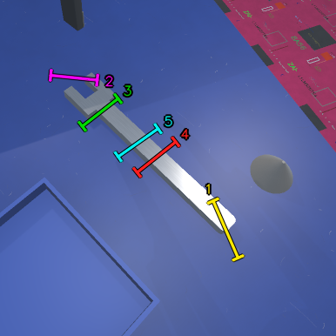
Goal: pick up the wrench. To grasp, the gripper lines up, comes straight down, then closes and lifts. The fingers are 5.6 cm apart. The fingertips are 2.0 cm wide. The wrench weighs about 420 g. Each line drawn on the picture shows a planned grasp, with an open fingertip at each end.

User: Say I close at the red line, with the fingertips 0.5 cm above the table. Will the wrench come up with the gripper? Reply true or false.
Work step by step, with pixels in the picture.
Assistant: Open fingertips: [137, 172] and [175, 141]
Way in: clear.
The fingers overlap it by 0.6 cm from their tips.
Width at the pads: 1.9 cm
Once gripped, the pads press on it head-on.
Weight: about 420 g
Center of mass: [139, 142], 2.5 cm horizontally from the middle of where it's gripped
The pads can hold that.
Answer: true
